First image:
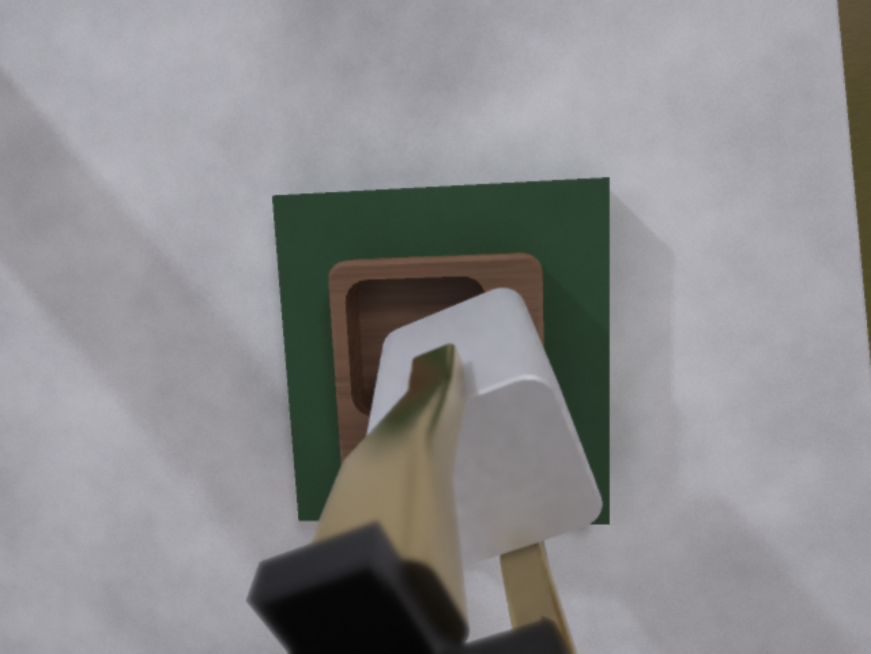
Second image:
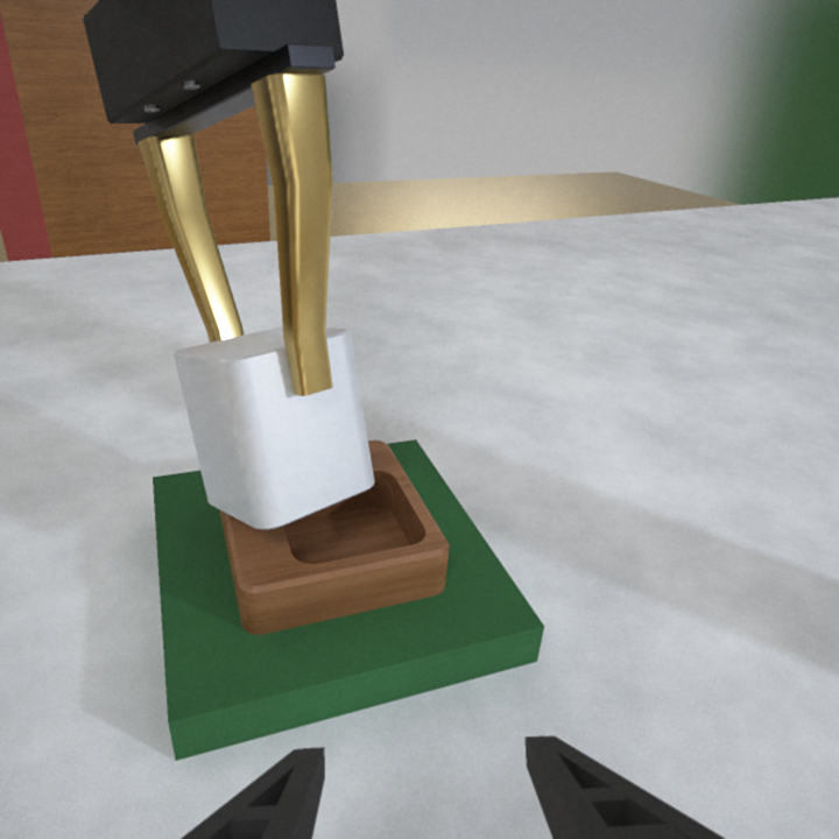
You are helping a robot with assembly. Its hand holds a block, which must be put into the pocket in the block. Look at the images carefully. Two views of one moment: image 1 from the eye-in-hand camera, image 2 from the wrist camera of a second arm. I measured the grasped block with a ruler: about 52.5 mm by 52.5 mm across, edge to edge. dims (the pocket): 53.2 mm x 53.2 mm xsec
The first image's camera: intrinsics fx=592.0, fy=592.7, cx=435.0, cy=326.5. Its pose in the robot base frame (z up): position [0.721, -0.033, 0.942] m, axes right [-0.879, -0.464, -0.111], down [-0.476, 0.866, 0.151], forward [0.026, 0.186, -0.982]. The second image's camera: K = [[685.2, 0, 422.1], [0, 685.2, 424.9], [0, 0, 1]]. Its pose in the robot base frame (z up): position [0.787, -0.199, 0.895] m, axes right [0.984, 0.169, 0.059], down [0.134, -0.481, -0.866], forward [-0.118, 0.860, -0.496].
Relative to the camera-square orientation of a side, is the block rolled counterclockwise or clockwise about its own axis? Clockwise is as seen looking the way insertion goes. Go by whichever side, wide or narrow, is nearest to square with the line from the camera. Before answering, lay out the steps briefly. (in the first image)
Across its leading end, its midline runs from (409, 395) to (539, 344)
Square to the camera, that would run from (403, 378) to (543, 362)
So it's rolled about 17° counterclockwise
Answer: Counterclockwise
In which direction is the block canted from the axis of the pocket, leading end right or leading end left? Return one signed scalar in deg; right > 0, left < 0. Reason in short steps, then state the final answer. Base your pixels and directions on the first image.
Leading end at (473, 370)
50 mm back along its center line: (483, 455)
If it were straight, that would be at (464, 410)
The difference has a component of 19.1 px right
At about 3.57 px/mm, that's 19.1 / 3.57 = 5.4 mm
Its tail end leans asin(5.4 / 50) = 6° that way, so its leading end points left
Answer: -6
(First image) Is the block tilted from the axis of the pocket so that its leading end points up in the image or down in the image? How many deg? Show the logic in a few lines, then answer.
Leading end at (473, 370)
50 mm back along its center line: (483, 455)
If it were straight, that would be at (464, 410)
The difference has a component of 46.6 px down in the image
At about 3.43 px/mm, that's 46.6 / 3.43 = 13.6 mm
Its tail end leans asin(13.6 / 50) = 16° that way, so its leading end points up in the image
Answer: 16° up
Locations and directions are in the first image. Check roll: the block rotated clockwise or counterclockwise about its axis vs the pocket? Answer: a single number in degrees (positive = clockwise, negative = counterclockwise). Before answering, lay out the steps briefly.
Across its leading end, its midline runs from (409, 395) to (539, 344)
Matched to the pocket, that would run from (402, 374) to (543, 366)
So it's rolled about 21° counterclockwise
Answer: -21
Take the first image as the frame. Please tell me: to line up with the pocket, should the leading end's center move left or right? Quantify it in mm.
21.6 mm left
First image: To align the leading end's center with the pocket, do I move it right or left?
Left
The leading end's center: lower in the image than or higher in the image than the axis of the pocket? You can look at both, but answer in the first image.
Lower
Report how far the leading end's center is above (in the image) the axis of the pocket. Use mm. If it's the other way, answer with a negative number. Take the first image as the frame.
-5.9
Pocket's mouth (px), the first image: (417, 348)
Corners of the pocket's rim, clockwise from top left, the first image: (343, 280), (485, 275), (489, 415), (352, 417)
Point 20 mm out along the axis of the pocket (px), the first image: (408, 359)
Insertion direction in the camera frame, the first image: [0.11, -0.15, 0.98]
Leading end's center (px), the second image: (291, 493)
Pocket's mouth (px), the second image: (347, 512)
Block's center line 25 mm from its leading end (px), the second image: (279, 433)
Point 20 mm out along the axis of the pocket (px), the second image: (348, 471)
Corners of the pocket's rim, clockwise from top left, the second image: (270, 486), (389, 468), (432, 541), (296, 567)
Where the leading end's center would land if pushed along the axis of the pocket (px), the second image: (292, 511)
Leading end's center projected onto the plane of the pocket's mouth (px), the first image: (474, 365)
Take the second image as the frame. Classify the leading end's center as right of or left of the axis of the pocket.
Left
